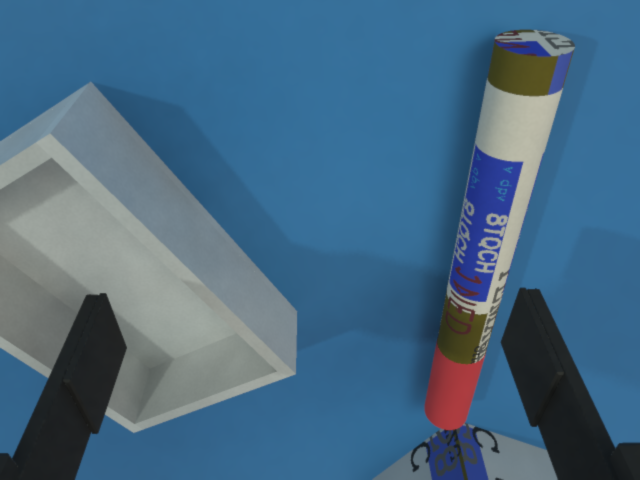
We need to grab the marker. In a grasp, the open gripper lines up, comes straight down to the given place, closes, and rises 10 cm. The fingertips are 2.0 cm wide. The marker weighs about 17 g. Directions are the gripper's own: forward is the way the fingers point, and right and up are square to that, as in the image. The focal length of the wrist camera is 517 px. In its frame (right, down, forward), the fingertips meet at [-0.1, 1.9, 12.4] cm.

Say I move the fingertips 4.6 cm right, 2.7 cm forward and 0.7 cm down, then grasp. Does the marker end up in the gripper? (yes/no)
yes

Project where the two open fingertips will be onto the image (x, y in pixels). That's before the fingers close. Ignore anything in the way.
[310, 263] and [632, 259]

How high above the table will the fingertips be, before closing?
0.7 cm

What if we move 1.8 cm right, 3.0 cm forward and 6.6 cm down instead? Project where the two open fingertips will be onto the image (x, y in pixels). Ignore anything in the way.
[236, 377] and [491, 373]

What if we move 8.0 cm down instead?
[177, 478] and [453, 473]
